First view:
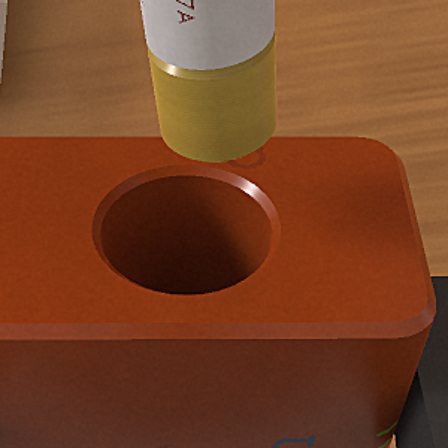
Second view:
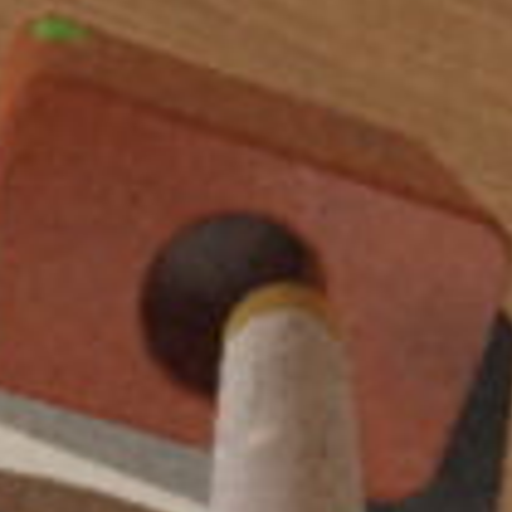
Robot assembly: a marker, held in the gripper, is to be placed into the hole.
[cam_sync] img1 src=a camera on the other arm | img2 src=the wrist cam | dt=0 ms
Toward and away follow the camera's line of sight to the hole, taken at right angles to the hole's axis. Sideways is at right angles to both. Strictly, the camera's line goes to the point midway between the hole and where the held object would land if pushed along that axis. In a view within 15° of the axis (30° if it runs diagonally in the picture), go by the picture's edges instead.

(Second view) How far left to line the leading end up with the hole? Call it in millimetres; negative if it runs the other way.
3.3

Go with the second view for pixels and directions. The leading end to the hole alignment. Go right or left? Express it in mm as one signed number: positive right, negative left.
-3.3

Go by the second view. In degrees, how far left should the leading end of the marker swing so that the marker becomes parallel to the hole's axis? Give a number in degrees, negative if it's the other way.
6

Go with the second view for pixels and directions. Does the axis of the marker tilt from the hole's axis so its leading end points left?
No

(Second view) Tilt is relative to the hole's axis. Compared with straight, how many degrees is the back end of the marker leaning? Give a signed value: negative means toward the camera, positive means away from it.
-3°
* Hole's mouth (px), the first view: (186, 225)
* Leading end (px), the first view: (219, 130)
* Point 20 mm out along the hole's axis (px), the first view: (186, 64)
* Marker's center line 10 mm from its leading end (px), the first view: (211, 41)
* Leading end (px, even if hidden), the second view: (285, 341)
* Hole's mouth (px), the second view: (238, 311)
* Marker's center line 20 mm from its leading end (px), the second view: (285, 401)
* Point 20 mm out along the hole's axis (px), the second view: (258, 366)
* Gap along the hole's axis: 11.9 mm
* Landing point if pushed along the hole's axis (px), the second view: (272, 310)
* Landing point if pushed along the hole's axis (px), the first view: (215, 218)

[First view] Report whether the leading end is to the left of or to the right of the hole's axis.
Right
